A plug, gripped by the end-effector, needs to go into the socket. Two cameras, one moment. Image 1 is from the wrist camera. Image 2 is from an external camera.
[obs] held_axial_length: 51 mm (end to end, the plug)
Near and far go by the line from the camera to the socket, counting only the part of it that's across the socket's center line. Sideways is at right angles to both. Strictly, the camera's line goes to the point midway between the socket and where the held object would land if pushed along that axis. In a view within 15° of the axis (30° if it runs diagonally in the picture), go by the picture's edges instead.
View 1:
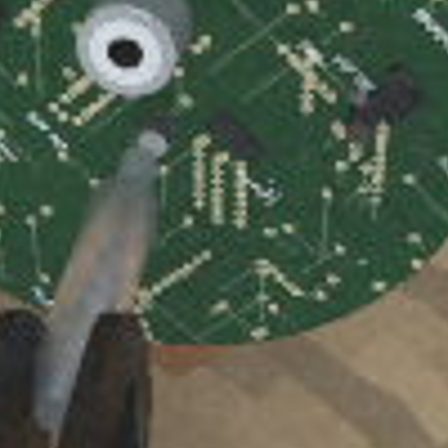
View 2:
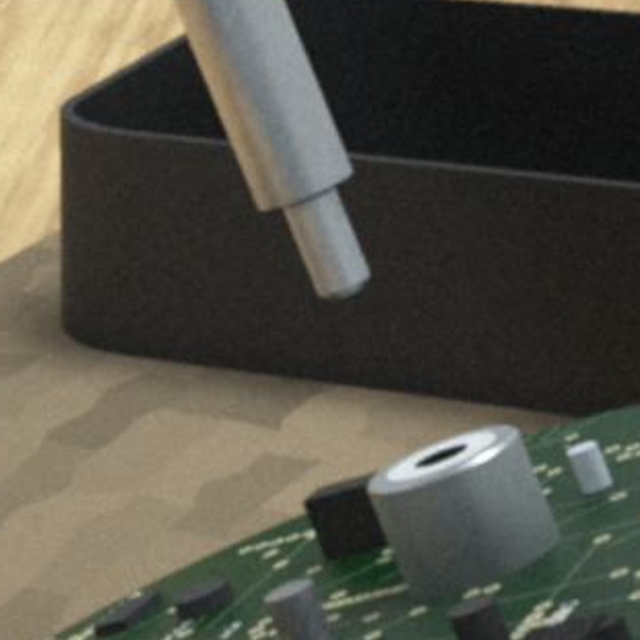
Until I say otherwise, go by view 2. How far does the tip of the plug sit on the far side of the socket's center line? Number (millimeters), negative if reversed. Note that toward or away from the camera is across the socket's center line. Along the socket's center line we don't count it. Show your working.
View 2: leading end at [347, 291], socket at [441, 456]
View 1: leading end at [140, 157], socket at [125, 53]
Let g be the gap along the axis, d the offset away from view 2's camera, and s the offset to the right in view 2
s ≈ -2.6 mm
In view 2 it looks 18.5 mm out along the axis: 0.98 g + 0.2 d = 18.5
In view 1 it looks 9.1 mm across the axis (right is positive): -0.99 d - 0.15 s = 9.1
Solving: g = 20.7 mm, d = -8.8 mm
Final answer: -8.8
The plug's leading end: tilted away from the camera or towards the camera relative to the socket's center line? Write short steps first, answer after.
If it were straight, the plug would be seen about 83° from end-on
It's seen about 80° from end-on
Its back end leans 83 - 80 = 3° towards the camera, so its leading end points away from the camera
Final answer: away
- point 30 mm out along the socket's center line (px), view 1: [71, 160]
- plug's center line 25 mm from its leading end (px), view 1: [104, 269]
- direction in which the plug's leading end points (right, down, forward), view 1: [0.00, -0.66, 0.75]
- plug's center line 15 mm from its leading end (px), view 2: [290, 153]
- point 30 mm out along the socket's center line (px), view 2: [333, 189]
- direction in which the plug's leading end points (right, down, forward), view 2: [0.38, 0.92, 0.12]
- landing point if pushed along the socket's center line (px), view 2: [423, 482]
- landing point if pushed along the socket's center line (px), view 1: [171, 84]
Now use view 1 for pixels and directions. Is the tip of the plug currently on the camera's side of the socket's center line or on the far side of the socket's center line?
far side
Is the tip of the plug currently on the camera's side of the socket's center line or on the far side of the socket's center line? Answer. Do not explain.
far side
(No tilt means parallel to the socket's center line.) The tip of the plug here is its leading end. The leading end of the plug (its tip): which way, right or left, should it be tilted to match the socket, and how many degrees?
Right, 3°
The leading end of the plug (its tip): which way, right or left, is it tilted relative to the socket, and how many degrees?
Left, 3°
